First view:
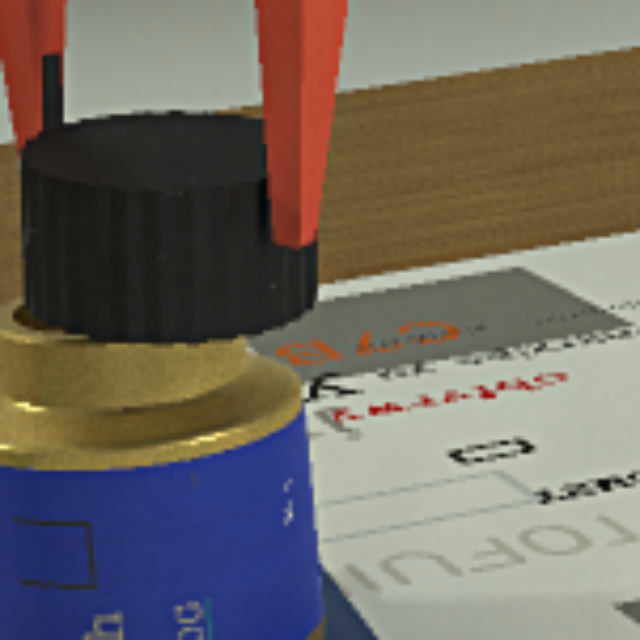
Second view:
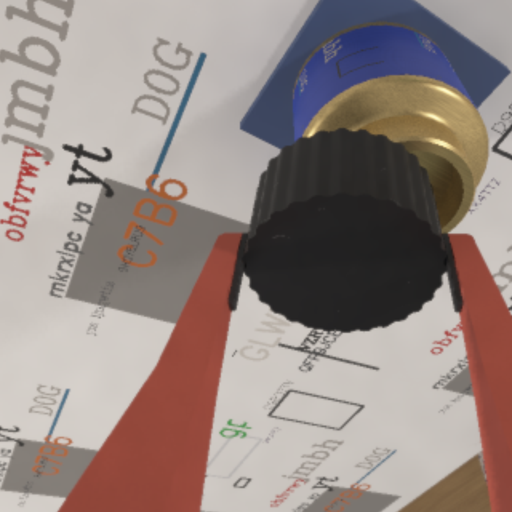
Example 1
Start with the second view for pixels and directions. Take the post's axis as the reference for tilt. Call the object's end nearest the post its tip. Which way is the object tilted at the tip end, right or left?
Right
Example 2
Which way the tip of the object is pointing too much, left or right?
It points too much to the right.
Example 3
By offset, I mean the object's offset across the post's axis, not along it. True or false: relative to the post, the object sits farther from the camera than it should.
False
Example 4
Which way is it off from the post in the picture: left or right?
Left
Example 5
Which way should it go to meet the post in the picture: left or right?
Right
